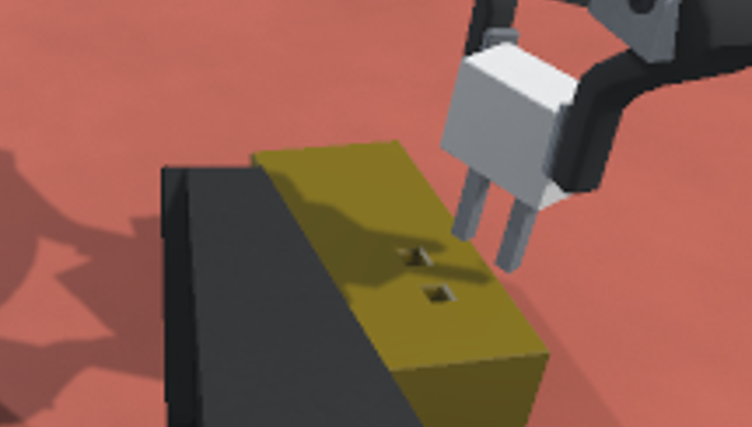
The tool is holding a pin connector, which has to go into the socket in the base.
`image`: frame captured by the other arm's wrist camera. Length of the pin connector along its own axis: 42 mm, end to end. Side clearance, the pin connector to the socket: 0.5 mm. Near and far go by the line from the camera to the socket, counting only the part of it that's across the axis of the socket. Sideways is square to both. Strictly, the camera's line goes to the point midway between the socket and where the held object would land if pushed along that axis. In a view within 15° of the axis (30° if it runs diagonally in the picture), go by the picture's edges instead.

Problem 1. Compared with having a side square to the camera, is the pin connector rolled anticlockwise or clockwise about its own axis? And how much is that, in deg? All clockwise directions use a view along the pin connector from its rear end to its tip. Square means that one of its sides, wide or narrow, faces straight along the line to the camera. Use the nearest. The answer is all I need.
32° clockwise

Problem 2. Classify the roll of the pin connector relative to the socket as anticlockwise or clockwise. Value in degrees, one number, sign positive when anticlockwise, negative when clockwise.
24

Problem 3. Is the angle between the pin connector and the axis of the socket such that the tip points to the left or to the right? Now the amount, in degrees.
1° left

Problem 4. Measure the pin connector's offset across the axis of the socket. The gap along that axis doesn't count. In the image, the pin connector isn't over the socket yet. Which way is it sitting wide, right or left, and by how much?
Right, 10 mm

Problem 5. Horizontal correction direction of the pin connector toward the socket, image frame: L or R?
L

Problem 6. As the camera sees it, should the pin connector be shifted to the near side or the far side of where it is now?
the near side

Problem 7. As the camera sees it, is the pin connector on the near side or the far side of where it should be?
the far side

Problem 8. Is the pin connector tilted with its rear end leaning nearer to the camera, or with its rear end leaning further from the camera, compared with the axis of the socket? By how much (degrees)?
2° nearer

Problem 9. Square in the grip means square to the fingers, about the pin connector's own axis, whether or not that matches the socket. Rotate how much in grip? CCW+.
-24°
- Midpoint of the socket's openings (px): (425, 274)
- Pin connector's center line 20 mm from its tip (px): (507, 172)
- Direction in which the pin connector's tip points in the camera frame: [-0.03, 0.79, 0.62]
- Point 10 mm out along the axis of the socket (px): (435, 236)
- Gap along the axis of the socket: 4 mm
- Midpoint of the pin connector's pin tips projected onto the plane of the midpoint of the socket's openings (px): (480, 266)
